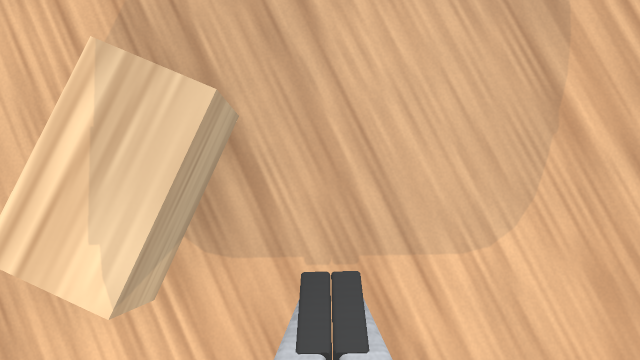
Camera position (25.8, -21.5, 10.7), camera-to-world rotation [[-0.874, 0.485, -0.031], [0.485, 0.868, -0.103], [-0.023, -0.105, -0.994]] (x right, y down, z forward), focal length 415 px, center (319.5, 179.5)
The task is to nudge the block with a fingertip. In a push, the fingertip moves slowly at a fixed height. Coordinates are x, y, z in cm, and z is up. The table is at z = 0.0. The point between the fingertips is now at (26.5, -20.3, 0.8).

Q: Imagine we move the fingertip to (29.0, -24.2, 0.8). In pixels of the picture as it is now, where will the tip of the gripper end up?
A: (159, 191)

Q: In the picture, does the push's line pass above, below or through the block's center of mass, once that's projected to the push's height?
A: Through it

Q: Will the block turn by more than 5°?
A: No.
